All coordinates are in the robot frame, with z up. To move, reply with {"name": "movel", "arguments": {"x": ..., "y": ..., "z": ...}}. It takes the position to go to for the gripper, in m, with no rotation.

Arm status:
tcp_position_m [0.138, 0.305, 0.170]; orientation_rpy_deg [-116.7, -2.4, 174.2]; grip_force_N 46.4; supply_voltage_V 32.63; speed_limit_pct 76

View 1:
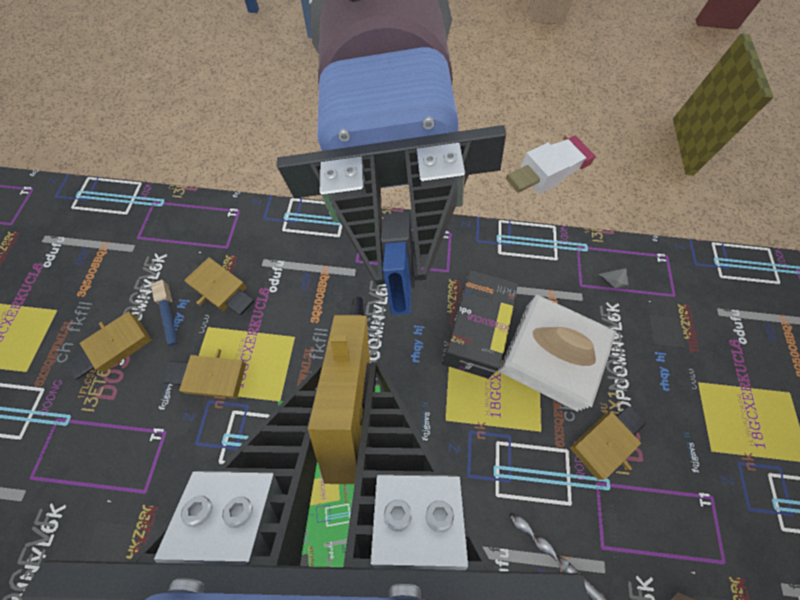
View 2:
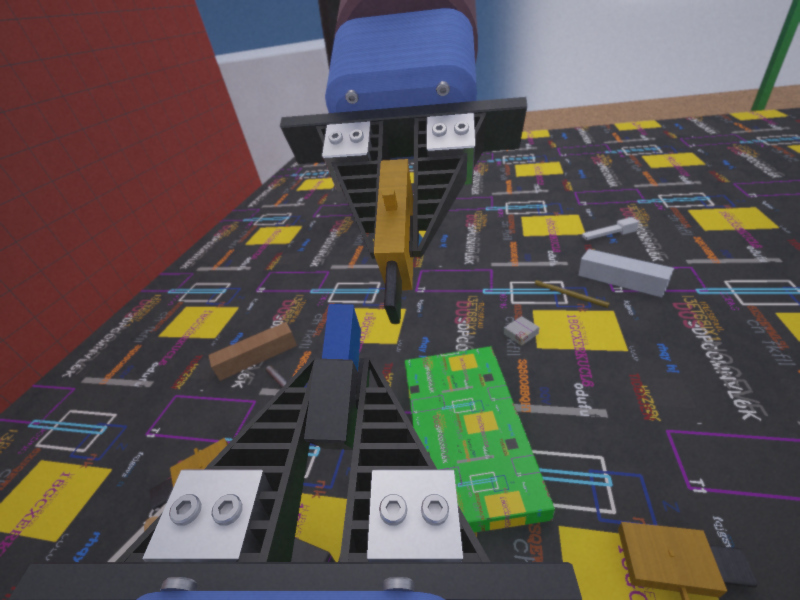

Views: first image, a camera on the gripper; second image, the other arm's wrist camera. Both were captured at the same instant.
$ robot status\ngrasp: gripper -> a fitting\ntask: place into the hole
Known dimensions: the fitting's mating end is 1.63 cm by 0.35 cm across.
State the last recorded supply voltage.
32.63 V
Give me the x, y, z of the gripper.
[0.138, 0.305, 0.170]
